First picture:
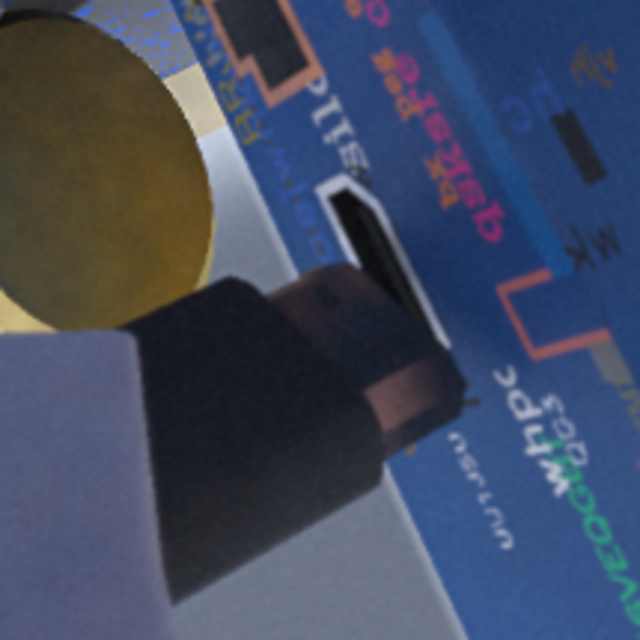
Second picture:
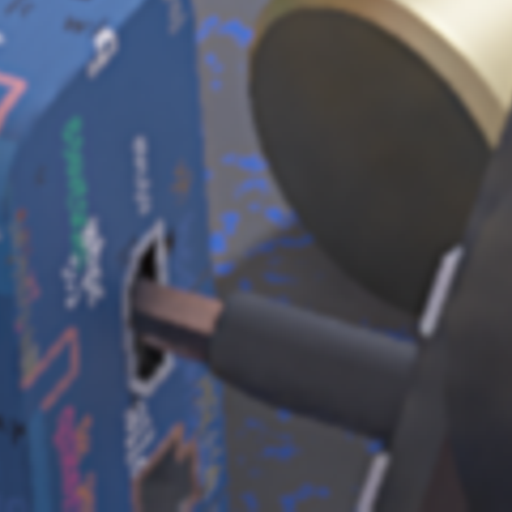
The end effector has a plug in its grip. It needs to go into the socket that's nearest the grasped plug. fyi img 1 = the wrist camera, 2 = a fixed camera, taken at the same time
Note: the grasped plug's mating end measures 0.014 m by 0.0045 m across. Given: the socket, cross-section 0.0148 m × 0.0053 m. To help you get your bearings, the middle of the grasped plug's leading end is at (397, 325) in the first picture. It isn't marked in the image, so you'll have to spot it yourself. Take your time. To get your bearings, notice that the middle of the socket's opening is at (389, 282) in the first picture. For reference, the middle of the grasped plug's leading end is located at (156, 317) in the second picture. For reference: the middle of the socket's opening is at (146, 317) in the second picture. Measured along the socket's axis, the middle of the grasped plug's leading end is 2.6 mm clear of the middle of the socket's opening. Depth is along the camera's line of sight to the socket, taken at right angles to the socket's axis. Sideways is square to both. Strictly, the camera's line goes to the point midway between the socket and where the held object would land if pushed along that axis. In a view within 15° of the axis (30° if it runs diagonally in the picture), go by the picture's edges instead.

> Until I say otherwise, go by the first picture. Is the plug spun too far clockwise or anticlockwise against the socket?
anticlockwise
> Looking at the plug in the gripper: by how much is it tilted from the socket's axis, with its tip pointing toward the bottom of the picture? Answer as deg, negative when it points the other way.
0
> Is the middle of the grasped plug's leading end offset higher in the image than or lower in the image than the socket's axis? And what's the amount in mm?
lower, 2.8 mm
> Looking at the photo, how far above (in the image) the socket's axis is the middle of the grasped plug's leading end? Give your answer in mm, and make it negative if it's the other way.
-2.8
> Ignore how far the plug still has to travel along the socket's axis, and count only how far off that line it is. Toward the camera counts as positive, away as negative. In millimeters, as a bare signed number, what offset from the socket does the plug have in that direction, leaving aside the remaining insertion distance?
2.2
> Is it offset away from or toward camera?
Toward
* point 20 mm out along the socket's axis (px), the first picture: (174, 389)
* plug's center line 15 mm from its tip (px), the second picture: (306, 365)
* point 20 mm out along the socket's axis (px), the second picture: (345, 380)
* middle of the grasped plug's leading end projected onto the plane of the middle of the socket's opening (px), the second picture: (130, 309)
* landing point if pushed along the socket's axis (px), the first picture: (423, 311)
